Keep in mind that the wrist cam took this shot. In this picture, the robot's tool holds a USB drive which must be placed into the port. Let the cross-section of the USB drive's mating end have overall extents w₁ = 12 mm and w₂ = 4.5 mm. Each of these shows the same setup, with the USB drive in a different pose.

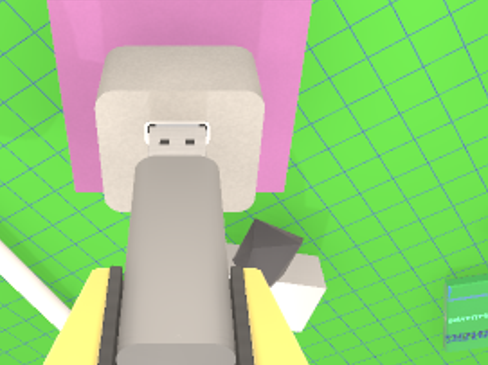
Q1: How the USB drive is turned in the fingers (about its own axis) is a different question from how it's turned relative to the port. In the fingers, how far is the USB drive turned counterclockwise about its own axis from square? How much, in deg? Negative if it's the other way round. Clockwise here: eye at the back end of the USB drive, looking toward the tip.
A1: 0
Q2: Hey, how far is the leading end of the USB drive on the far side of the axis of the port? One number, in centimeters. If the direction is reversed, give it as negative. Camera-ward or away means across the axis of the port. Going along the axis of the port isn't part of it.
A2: 0.0
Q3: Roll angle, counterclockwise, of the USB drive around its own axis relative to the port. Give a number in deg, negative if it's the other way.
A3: 0
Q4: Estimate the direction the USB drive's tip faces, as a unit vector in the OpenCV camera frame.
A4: [0.00, -0.57, 0.82]

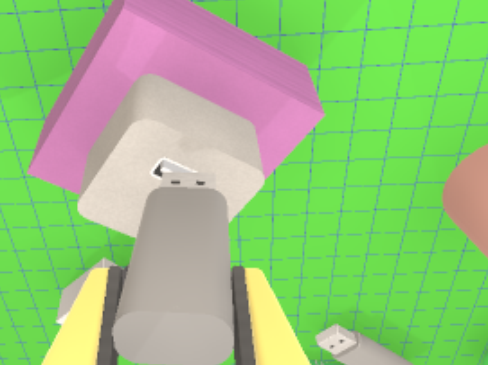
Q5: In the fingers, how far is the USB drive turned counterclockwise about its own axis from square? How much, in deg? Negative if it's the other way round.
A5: -1
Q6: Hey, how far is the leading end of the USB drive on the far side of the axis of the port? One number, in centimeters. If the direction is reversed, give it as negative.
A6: -0.3
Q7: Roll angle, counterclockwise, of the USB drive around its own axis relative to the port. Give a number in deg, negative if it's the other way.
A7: 31
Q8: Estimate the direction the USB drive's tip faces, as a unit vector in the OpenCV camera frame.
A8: [0.06, -0.28, 0.96]

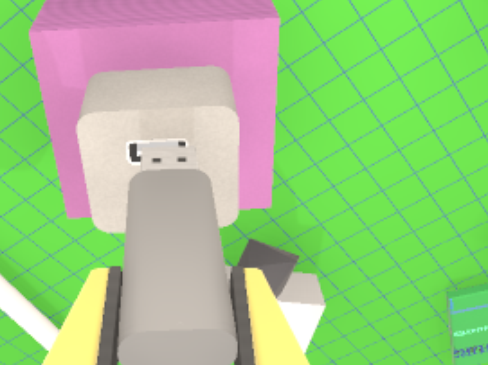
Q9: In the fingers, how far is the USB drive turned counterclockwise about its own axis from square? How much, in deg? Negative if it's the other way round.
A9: 0
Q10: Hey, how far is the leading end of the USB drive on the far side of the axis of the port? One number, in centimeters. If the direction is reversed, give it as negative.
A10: -0.1
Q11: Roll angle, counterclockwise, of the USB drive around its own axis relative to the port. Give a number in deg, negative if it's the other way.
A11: -3
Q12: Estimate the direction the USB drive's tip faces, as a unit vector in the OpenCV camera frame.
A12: [-0.04, -0.44, 0.90]

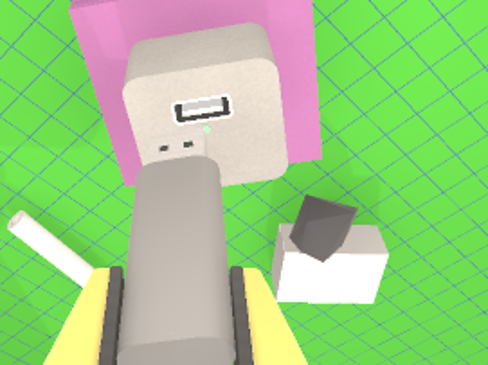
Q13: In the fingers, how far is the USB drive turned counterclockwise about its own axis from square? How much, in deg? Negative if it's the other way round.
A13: 12
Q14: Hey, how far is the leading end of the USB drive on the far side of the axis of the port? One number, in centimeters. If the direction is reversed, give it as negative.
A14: 0.1
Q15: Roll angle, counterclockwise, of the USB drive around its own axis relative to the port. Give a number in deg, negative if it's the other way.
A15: 1
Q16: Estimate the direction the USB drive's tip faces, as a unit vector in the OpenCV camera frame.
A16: [0.01, -0.54, 0.84]

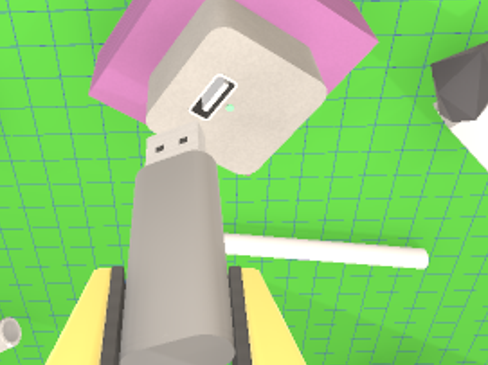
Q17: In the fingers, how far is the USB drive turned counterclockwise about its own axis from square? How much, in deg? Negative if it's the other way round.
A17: 24
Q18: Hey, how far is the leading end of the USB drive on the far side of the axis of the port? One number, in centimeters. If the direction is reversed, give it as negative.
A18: -0.4
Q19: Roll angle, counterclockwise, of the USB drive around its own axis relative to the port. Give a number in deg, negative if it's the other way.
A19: -33
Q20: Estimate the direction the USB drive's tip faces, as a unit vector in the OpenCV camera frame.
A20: [-0.01, -0.55, 0.83]

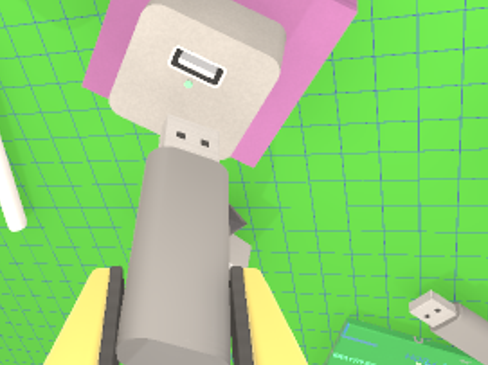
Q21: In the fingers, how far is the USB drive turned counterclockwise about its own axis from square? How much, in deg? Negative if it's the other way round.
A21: -21
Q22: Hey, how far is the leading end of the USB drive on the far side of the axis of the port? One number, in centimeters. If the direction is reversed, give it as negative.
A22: 0.3
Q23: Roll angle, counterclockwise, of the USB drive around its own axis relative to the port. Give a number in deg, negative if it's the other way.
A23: 0
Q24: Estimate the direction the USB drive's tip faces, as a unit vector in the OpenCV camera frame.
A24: [0.06, -0.59, 0.80]
